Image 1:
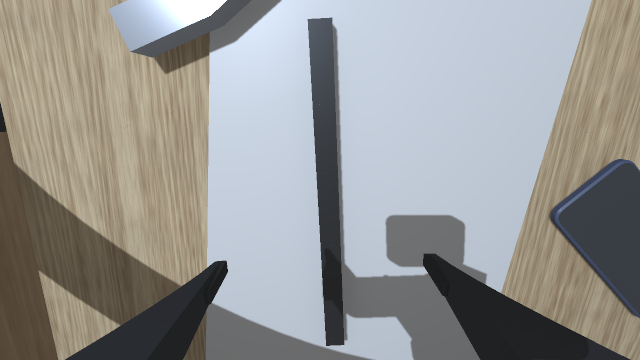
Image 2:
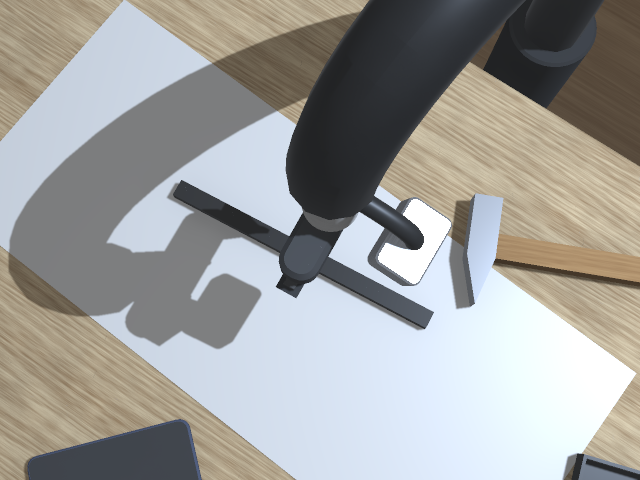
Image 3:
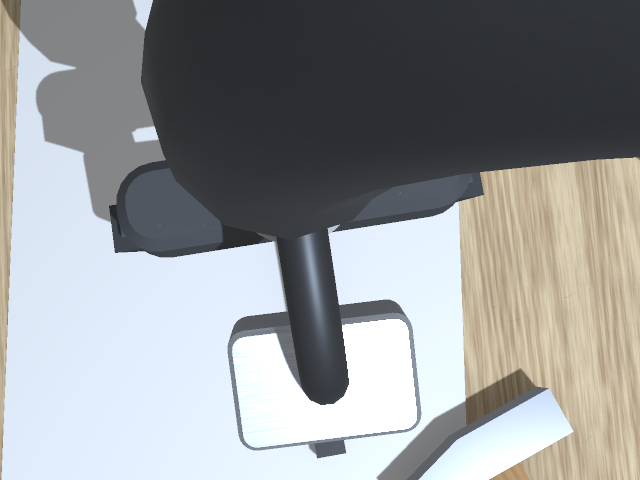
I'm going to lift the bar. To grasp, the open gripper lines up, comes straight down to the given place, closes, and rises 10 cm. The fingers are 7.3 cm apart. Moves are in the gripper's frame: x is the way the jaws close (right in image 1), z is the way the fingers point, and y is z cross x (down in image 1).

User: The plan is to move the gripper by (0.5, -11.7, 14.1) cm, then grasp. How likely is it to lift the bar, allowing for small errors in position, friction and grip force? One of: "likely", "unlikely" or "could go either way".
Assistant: could go either way

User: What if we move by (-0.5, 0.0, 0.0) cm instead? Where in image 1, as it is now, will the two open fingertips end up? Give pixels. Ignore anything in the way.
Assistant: (214, 266) and (409, 259)

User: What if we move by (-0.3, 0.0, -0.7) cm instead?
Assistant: (212, 277) and (420, 270)
